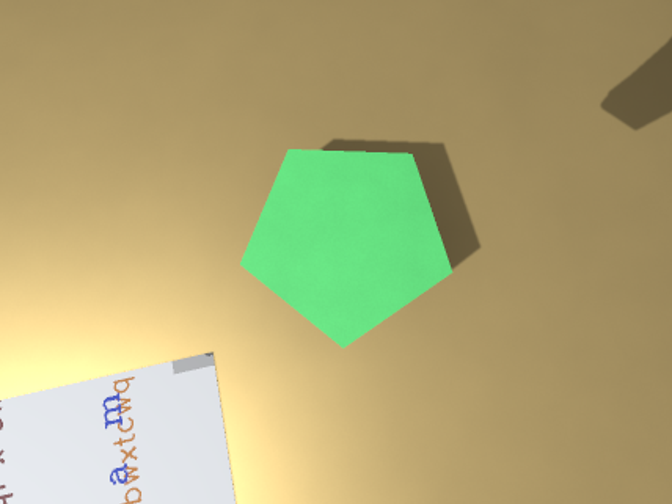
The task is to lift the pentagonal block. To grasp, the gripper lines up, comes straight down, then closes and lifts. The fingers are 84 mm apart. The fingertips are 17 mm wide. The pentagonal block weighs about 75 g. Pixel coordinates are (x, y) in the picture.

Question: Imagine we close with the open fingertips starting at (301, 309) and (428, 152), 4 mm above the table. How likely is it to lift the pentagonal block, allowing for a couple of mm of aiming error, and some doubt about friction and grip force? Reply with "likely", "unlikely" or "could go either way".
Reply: could go either way
